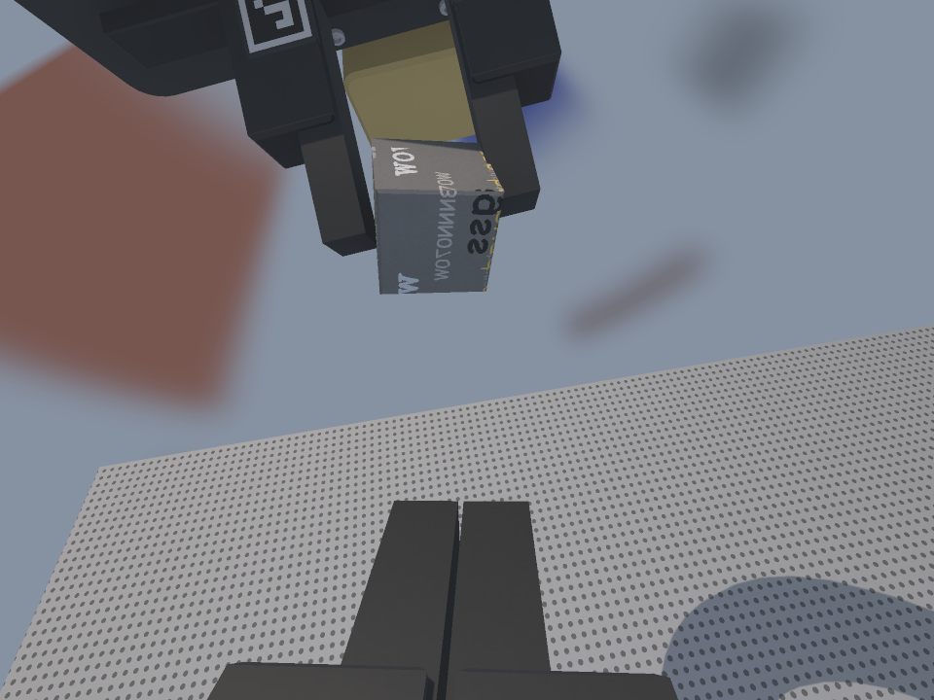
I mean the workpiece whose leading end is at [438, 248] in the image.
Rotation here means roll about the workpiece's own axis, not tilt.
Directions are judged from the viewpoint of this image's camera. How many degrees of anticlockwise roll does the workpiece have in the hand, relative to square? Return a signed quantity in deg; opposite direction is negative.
-17.7
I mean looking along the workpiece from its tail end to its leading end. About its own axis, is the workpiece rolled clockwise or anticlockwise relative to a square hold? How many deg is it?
Anticlockwise, 17.7°
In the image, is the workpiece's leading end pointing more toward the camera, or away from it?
Toward
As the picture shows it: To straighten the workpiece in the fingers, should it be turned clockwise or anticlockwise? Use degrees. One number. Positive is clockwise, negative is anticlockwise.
-17.7
